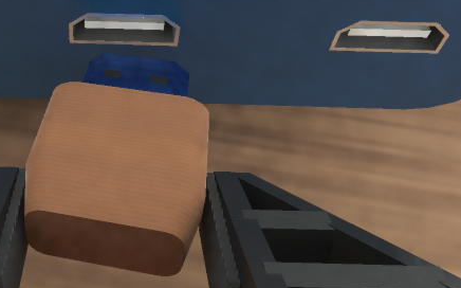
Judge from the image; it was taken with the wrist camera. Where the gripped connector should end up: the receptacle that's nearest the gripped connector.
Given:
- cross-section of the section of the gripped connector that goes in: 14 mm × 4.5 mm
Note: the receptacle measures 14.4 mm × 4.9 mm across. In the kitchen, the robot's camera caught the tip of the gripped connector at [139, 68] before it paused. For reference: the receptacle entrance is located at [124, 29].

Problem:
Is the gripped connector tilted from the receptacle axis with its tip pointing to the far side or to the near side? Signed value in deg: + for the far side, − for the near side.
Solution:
8
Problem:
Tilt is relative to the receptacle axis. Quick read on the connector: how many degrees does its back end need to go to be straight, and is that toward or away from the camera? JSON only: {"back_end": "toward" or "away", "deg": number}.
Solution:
{"back_end": "away", "deg": 8}
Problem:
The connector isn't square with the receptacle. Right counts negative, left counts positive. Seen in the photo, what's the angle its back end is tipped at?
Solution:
9°
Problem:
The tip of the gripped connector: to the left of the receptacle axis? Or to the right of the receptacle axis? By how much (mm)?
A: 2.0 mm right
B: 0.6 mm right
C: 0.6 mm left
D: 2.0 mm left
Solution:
A
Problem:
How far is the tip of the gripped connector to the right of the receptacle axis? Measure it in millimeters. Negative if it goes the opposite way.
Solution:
2.0
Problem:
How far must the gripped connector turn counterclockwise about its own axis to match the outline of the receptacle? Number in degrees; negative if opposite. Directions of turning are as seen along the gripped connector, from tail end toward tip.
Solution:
-1
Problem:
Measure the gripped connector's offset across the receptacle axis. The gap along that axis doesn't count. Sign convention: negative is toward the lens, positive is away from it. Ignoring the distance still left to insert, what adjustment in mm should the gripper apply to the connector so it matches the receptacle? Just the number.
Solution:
-4.0
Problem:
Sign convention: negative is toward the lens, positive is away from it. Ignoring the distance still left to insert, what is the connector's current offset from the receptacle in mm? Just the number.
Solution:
4.0
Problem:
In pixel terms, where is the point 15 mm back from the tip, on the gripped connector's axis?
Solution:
[121, 151]
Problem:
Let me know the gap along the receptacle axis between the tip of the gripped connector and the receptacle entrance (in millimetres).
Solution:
3.8
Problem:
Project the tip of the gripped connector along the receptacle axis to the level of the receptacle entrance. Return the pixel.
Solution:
[138, 48]
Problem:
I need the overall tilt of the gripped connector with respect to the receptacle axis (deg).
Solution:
12
